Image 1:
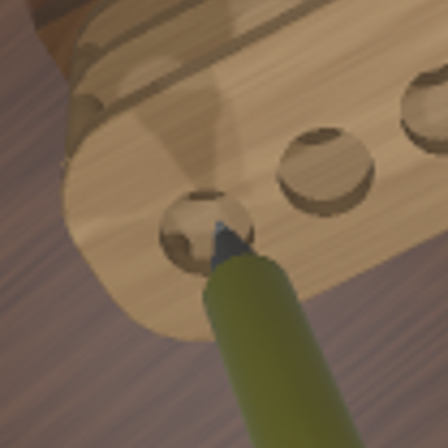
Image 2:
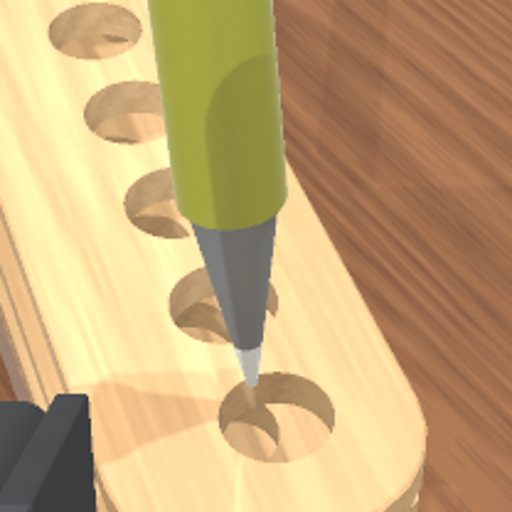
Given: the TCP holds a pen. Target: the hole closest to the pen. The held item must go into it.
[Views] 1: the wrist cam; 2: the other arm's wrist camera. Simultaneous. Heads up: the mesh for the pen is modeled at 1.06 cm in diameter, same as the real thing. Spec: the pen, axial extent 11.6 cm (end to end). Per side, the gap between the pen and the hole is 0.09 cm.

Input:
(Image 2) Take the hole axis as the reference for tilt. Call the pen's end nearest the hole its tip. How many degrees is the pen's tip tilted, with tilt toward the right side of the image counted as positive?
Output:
3°

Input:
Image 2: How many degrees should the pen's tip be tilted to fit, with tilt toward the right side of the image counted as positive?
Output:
-3°

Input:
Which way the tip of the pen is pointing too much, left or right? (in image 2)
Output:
It points too much to the right.

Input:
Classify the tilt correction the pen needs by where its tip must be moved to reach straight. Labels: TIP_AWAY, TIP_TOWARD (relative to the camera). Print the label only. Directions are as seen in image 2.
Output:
TIP_AWAY

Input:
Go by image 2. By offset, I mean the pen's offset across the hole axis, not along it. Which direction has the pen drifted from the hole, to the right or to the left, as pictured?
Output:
It has drifted to the left.

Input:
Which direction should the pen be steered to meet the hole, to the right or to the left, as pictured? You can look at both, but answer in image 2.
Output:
It should be steered to the right.

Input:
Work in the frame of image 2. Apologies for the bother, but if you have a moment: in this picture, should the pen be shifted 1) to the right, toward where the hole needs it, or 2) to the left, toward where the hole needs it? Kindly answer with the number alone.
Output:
1

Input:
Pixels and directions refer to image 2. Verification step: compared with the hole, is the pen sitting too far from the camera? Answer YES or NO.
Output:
YES

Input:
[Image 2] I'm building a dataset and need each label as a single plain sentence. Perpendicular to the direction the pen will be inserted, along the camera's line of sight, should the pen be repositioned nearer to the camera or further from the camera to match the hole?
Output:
It should be repositioned nearer to the camera.

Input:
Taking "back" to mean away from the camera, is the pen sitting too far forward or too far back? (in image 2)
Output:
too far back
